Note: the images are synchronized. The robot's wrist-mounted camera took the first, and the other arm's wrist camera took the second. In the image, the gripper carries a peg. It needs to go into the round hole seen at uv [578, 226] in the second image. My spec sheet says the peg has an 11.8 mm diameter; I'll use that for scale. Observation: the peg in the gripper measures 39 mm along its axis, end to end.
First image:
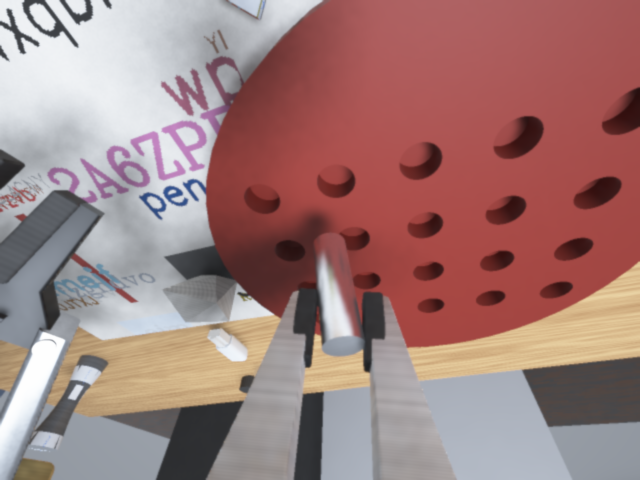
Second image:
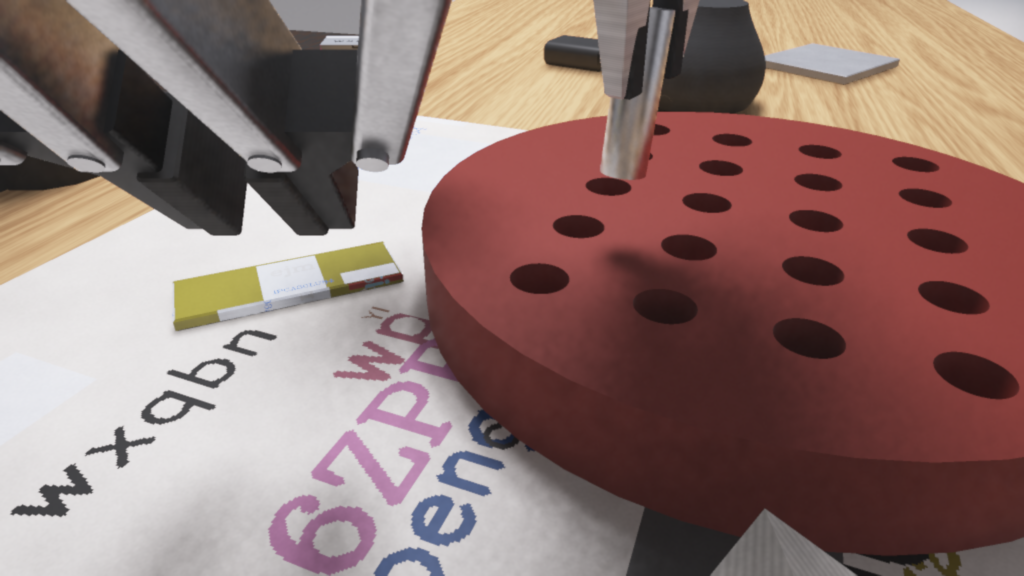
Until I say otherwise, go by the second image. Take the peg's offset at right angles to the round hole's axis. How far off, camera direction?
9 mm too close to the camera.
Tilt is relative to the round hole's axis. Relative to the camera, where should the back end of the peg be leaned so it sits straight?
Toward the camera
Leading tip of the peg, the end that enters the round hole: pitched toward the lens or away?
Toward the lens
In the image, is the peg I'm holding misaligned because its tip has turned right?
No
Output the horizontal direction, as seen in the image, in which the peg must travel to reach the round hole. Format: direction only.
left
